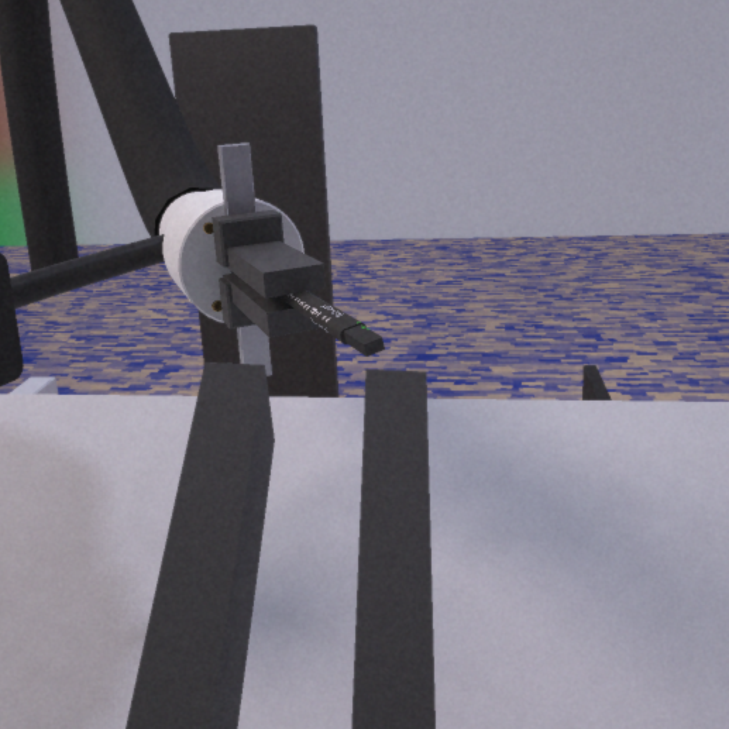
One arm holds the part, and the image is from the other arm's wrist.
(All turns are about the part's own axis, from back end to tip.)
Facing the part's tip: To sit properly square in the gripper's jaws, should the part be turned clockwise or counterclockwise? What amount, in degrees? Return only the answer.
Clockwise, 10°

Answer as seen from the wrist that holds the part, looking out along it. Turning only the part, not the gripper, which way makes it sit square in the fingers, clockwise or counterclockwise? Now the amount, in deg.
Counterclockwise, 10°
